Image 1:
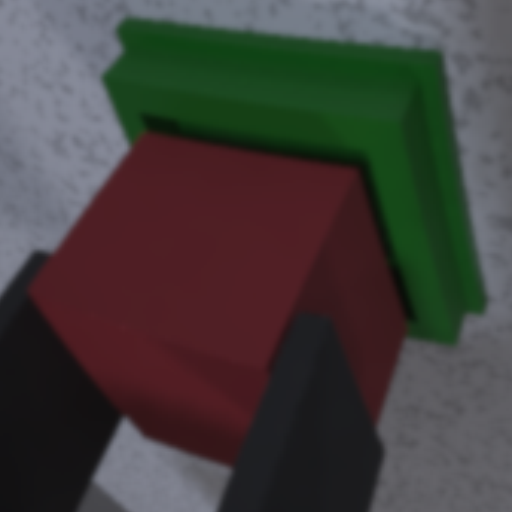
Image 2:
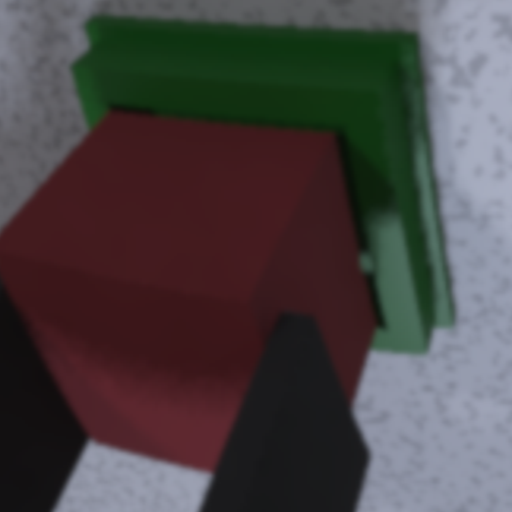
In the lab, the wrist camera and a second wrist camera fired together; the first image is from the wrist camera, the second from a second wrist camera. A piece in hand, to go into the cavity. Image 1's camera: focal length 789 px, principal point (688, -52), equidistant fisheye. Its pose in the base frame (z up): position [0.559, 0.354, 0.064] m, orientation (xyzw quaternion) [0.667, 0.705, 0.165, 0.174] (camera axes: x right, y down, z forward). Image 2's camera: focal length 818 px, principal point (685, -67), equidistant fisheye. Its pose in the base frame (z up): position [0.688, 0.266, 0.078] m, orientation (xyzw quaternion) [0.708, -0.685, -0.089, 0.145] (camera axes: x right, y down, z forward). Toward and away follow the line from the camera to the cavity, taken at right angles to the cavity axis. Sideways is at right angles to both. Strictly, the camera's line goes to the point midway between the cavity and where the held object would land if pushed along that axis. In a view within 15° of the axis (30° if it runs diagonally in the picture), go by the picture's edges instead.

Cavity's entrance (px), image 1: (279, 227)
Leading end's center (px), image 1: (276, 239)
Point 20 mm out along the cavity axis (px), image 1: (211, 361)
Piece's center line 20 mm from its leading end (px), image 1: (208, 374)
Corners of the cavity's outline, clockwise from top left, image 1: (138, 112), (367, 149), (418, 323), (217, 281)
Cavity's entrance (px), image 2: (246, 225)
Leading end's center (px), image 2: (241, 227)
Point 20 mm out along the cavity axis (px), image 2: (180, 347)
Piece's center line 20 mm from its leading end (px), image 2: (173, 351)
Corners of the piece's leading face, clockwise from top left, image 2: (108, 111), (334, 133), (377, 328), (173, 299)
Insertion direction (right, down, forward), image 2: [-0.07, -0.33, 0.94]
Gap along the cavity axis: 1.3 mm
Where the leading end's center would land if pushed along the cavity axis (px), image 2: (245, 220)
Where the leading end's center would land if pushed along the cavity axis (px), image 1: (280, 231)
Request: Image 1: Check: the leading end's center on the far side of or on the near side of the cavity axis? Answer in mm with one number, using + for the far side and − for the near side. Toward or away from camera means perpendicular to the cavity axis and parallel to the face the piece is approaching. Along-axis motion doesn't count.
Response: 0.6
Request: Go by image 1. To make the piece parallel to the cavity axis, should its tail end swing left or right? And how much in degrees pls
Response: 0°
